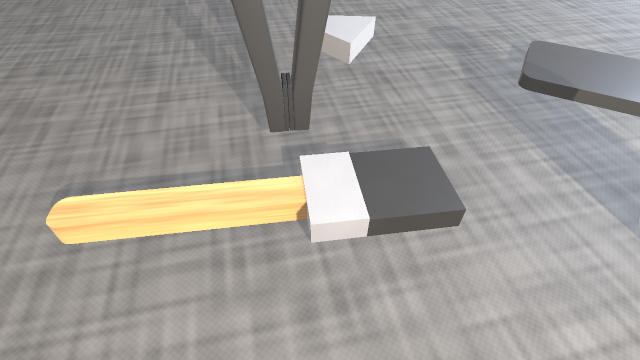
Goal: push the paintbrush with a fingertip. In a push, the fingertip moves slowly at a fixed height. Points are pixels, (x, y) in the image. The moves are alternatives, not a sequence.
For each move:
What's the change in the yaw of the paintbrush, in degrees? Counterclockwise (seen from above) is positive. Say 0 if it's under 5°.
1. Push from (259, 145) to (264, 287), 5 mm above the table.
39
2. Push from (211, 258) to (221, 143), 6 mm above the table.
-39
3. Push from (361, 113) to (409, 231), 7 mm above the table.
-31
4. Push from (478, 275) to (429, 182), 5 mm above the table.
16
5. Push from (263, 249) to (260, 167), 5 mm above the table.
-28
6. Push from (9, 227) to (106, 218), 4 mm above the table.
0
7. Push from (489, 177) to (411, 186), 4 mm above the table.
0
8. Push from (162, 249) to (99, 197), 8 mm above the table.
-13
